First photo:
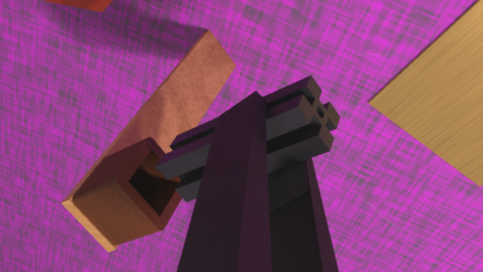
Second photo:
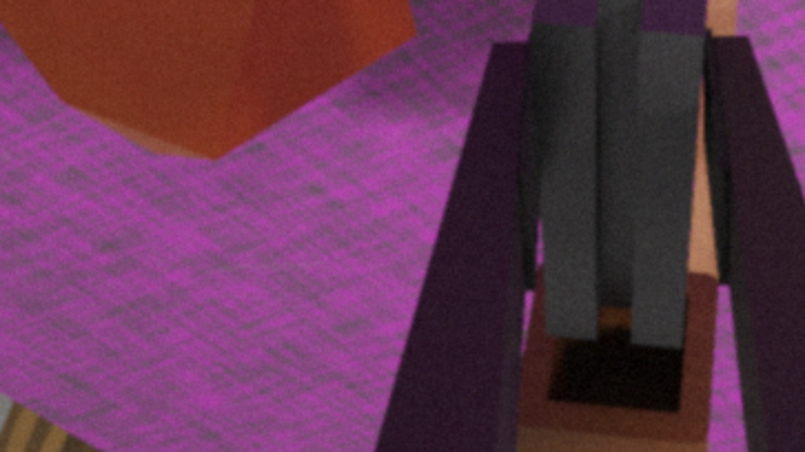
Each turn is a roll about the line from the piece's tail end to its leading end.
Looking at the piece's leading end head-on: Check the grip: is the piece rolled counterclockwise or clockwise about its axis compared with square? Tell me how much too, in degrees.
counterclockwise, 7.1°
